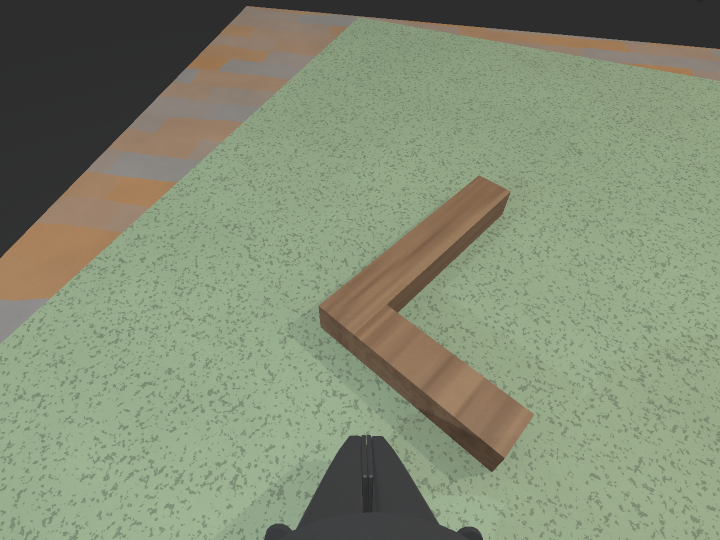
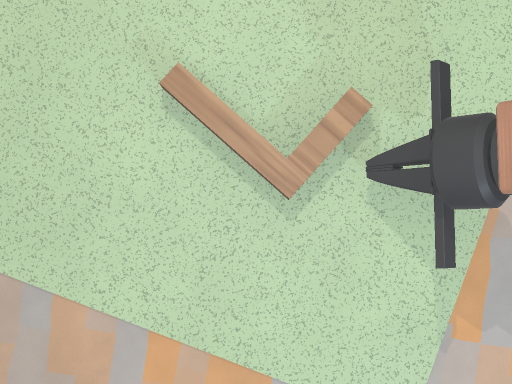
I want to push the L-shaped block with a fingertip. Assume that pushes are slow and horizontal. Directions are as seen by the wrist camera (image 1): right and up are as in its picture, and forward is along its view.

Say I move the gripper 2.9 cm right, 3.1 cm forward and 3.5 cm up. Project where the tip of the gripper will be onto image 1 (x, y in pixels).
(440, 327)

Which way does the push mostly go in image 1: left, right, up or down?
up

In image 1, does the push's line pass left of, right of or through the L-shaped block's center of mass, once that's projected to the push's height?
Right of it

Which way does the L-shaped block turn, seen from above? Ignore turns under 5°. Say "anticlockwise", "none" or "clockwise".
anticlockwise

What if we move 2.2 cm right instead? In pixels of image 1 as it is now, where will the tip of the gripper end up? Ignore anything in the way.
(437, 454)

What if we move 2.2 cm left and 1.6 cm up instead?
(293, 401)
